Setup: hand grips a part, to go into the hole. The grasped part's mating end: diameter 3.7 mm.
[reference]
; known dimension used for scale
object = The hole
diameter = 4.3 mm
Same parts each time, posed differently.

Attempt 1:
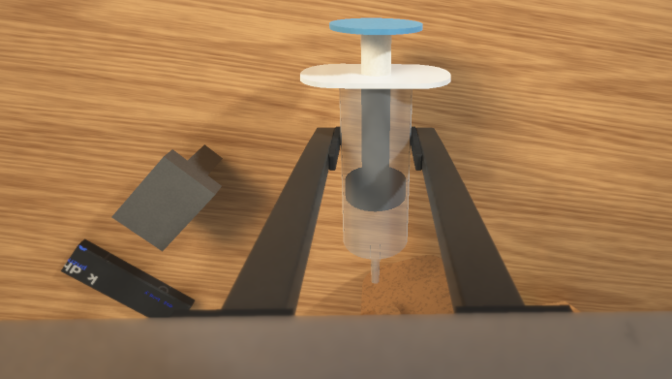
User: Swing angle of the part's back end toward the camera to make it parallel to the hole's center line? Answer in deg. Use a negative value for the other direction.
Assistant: -5.7

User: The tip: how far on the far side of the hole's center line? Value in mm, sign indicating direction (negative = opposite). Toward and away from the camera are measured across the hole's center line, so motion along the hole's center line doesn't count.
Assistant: 5.9

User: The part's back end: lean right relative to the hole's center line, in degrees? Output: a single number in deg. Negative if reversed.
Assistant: 15.8

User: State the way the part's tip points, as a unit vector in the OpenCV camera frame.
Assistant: [-0.02, 0.94, 0.33]

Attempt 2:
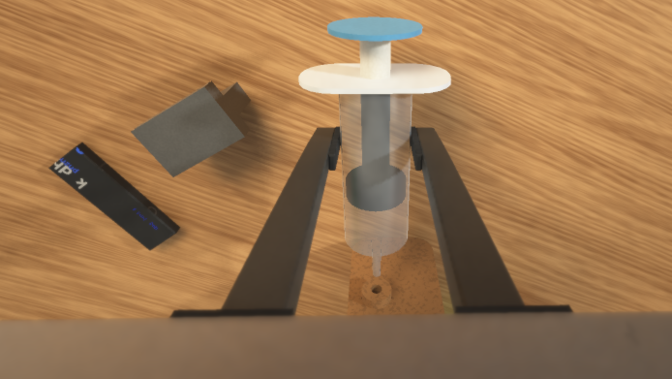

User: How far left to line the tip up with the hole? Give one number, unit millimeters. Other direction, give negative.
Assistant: 0.0

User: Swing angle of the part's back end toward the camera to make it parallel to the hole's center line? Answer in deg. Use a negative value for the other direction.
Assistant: 0.0

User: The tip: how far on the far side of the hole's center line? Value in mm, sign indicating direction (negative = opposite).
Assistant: -0.1

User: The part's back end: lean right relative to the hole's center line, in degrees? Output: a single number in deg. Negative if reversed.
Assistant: 0.0

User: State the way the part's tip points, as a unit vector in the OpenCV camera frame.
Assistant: [-0.01, 0.92, 0.39]

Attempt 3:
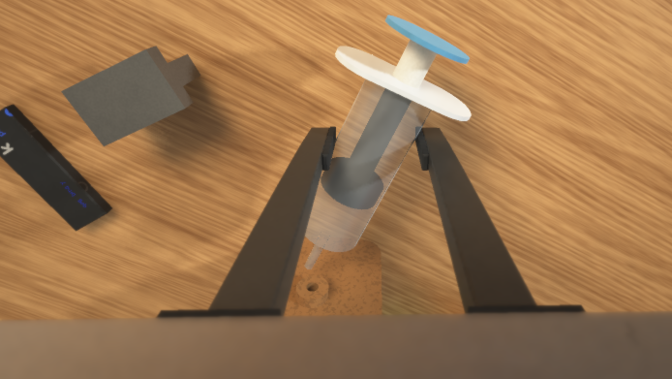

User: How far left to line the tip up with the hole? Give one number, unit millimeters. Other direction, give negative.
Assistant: -1.8

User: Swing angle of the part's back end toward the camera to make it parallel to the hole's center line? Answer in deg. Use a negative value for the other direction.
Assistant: -3.9

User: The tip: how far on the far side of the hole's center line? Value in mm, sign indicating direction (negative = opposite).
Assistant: 5.5

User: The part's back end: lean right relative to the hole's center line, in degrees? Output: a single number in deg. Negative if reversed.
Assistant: 20.0

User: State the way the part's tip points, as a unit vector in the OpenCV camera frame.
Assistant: [-0.44, 0.84, 0.31]

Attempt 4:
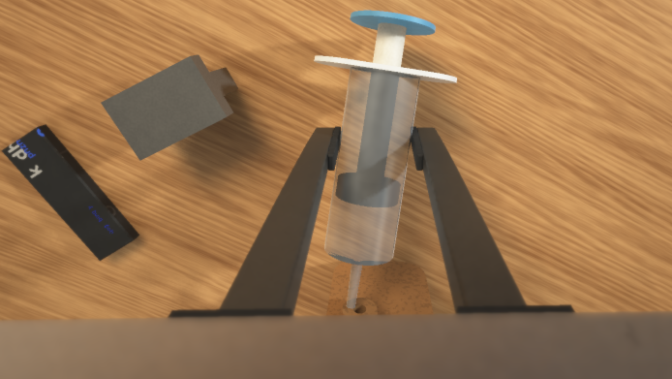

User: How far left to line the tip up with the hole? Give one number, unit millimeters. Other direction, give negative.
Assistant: -3.1

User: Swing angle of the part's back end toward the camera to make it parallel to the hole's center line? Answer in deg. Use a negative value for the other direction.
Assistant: 9.9

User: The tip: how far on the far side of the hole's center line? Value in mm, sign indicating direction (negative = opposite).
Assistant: 0.2

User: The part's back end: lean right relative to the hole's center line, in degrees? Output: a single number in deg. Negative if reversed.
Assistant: 5.0

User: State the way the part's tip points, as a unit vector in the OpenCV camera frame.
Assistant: [-0.15, 0.99, 0.04]

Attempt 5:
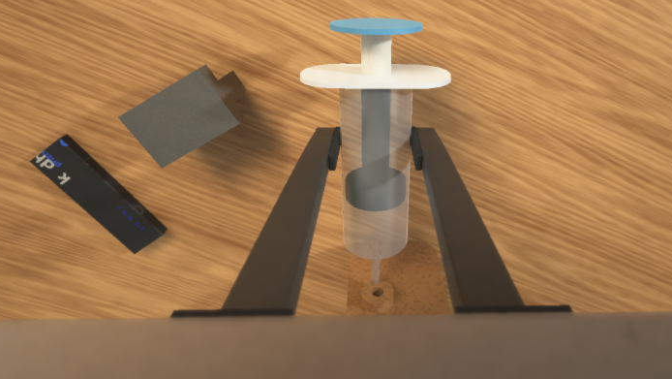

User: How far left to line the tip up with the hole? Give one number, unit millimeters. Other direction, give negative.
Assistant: -0.9

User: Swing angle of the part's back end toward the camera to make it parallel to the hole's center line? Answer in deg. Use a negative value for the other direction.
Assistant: 0.0

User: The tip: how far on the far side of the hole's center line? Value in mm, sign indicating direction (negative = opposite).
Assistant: 5.4

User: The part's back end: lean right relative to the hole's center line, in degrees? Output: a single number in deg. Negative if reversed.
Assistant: 0.0

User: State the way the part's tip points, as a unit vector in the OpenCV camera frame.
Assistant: [-0.02, 0.94, 0.33]

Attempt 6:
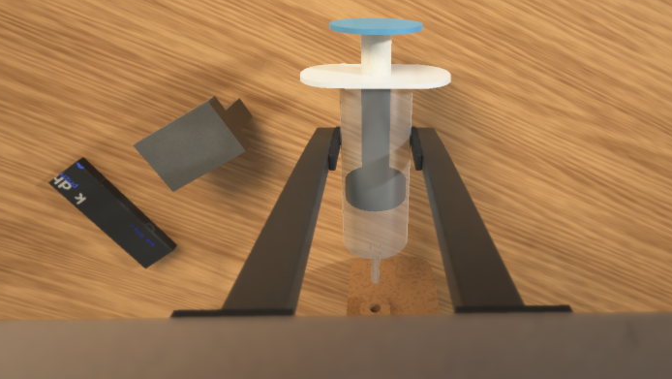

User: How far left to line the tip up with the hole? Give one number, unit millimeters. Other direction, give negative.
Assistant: 0.0

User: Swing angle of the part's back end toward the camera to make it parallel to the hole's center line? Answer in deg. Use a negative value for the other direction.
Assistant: 0.0

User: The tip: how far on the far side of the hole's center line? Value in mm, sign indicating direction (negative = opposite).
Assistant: 0.0

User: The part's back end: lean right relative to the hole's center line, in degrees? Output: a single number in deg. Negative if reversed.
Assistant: 0.0

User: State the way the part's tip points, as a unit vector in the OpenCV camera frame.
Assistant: [-0.02, 0.94, 0.33]

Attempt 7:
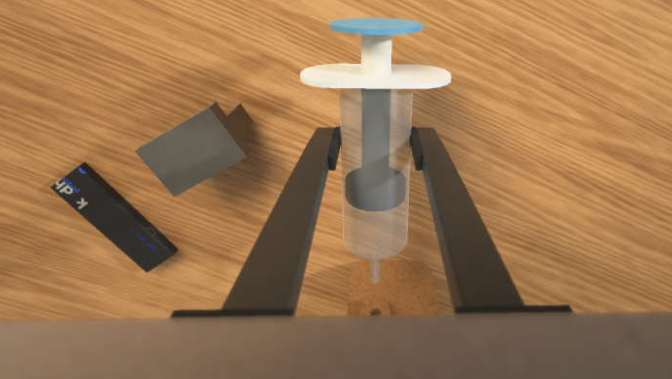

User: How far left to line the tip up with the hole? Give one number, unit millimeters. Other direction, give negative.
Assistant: -0.2

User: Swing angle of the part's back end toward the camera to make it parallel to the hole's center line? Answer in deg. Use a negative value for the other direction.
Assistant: 0.1

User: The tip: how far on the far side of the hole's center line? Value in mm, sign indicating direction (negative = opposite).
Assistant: -0.2

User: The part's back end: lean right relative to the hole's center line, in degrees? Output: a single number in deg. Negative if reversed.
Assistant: 0.1

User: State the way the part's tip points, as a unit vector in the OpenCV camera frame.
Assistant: [-0.02, 0.94, 0.33]
